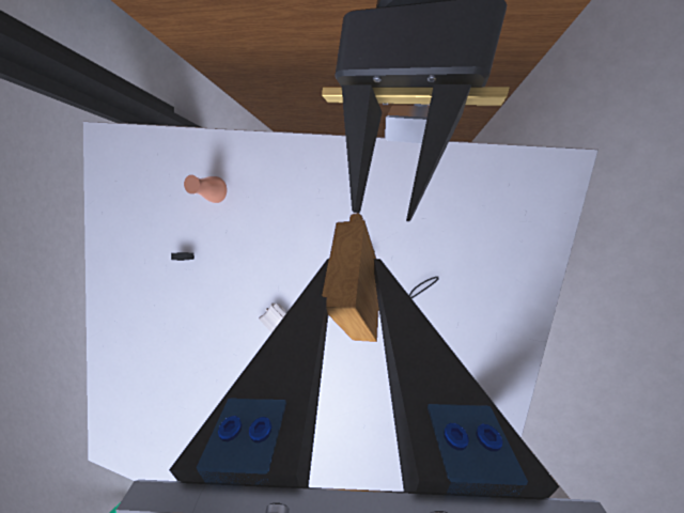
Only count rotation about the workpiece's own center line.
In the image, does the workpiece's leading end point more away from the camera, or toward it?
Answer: Away
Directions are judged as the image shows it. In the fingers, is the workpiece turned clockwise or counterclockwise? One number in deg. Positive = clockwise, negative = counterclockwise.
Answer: -14
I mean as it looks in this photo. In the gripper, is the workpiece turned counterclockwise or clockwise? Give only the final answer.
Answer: Counterclockwise
